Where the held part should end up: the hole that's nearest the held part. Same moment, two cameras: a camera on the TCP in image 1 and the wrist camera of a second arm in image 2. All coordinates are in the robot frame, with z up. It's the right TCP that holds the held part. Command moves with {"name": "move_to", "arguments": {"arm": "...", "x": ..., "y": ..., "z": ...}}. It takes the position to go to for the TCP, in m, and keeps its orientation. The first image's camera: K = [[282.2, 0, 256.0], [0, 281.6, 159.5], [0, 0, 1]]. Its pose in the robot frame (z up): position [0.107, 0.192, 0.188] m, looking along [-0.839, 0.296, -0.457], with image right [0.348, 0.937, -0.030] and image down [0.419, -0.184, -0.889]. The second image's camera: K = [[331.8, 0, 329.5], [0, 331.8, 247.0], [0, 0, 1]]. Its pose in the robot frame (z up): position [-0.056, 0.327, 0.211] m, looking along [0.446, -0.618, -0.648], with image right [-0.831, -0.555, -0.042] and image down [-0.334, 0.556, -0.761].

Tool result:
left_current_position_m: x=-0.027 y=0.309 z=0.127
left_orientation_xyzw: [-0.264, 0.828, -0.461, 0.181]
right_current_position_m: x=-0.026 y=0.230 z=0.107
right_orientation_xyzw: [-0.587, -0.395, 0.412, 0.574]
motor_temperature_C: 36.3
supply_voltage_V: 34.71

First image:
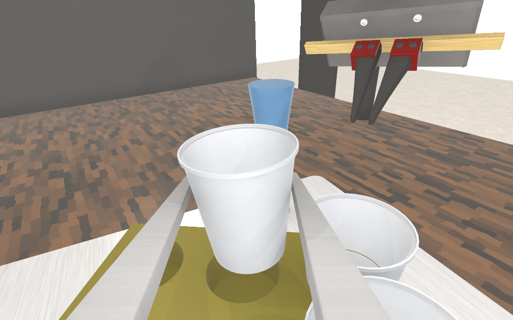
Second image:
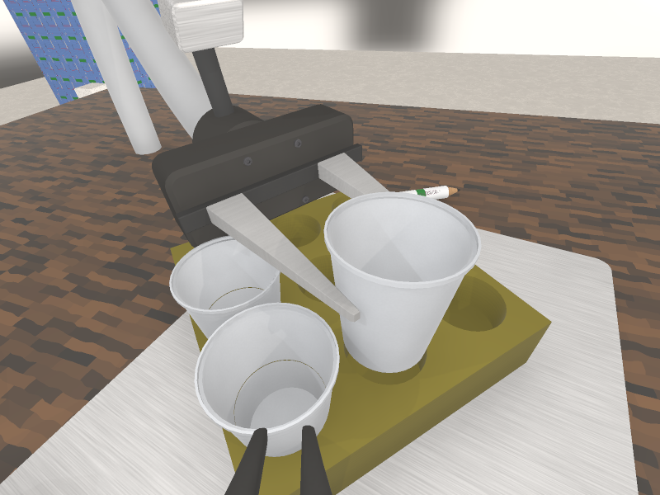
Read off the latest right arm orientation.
[-0.587, -0.395, 0.412, 0.574]
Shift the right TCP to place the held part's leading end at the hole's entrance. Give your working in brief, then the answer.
Now at x=-0.026 y=0.230 z=0.107
Move by x=0.001 y=-0.005 z=-0.018
x: -0.026 + 0.001 = -0.025
y: 0.230 - 0.005 = 0.225
z: 0.107 - 0.018 = 0.089
Final answer: {"name": "move_to", "arguments": {"arm": "right", "x": -0.025, "y": 0.225, "z": 0.089}}
